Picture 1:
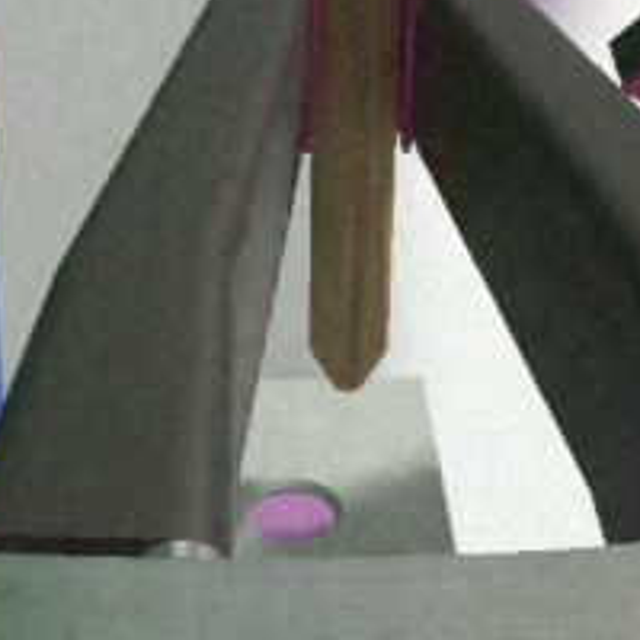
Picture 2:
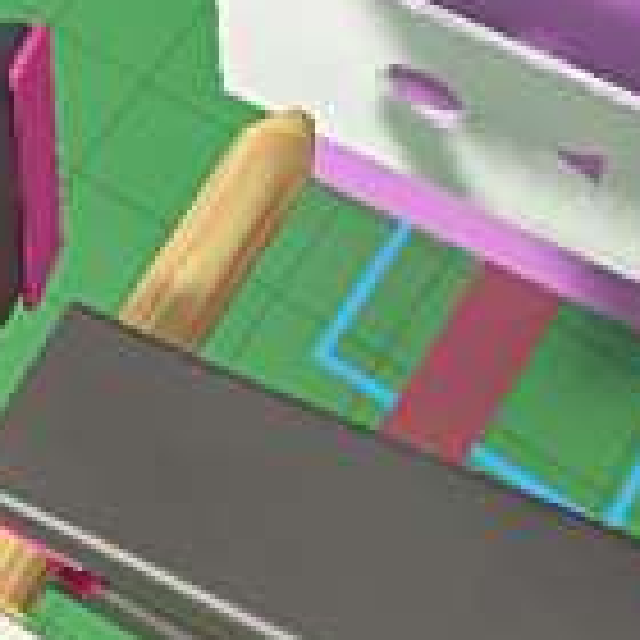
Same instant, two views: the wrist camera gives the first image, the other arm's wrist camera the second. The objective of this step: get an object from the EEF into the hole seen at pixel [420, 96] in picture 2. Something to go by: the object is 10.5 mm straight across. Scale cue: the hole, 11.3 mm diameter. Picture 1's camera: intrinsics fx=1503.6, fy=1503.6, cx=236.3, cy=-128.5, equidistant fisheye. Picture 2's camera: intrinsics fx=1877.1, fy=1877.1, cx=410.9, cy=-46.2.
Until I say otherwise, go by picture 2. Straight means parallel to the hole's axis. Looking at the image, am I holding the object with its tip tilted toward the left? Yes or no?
No
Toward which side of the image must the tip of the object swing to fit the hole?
Left
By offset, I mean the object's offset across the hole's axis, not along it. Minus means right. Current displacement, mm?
11.9 mm
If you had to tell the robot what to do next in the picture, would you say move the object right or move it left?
I'd say move it right.
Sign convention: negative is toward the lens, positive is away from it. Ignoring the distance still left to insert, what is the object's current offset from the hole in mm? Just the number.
-5.2
